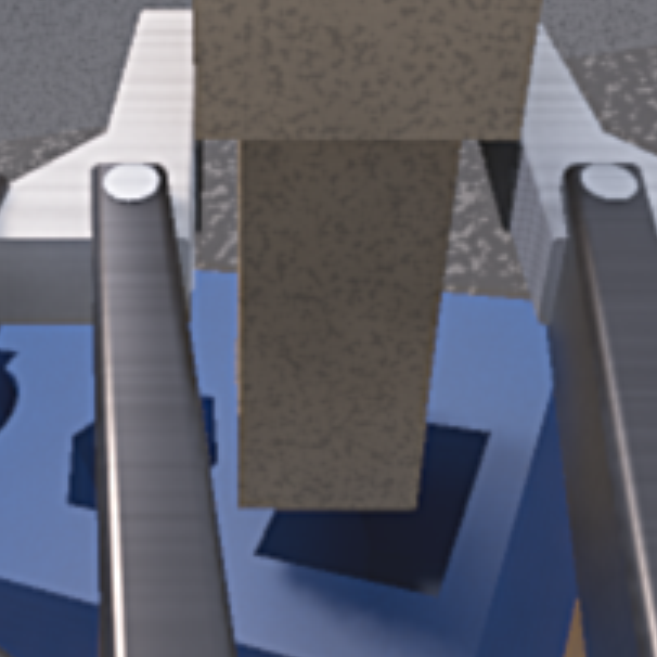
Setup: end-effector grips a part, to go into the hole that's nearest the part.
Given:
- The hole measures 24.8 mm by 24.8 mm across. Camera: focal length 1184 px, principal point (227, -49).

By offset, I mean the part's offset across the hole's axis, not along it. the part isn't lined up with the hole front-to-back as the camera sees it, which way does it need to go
forward, toward the camera
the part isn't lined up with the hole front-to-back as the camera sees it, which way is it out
back, away from the camera
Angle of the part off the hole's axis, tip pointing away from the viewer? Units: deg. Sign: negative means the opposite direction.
10
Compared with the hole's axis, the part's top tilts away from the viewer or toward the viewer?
toward
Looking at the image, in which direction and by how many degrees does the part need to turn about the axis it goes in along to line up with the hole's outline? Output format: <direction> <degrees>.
clockwise 25
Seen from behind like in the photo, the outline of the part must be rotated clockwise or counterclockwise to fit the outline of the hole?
clockwise
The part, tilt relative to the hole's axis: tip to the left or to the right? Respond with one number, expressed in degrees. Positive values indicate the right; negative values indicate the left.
-15
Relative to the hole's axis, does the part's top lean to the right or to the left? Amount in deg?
right, 15 degrees
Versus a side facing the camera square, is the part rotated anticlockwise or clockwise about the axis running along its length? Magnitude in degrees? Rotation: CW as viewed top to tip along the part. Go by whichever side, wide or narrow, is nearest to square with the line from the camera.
anticlockwise, 7 degrees
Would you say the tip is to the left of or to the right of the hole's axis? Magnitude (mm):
left, 4.3 mm
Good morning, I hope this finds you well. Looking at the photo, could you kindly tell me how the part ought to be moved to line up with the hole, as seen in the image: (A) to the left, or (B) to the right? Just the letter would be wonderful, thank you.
B
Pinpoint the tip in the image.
(320, 432)
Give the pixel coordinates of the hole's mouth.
(374, 492)
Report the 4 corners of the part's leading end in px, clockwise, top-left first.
(236, 365), (393, 365), (415, 508), (237, 508)
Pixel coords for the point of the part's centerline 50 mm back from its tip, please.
(338, 131)
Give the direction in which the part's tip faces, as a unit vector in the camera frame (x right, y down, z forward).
[0.00, 0.86, 0.51]
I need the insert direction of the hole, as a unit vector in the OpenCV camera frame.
[0.28, 0.88, 0.37]
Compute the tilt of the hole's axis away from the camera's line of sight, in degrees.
43 degrees
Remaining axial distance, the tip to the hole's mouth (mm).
8.4 mm
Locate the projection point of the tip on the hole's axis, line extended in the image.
(359, 445)
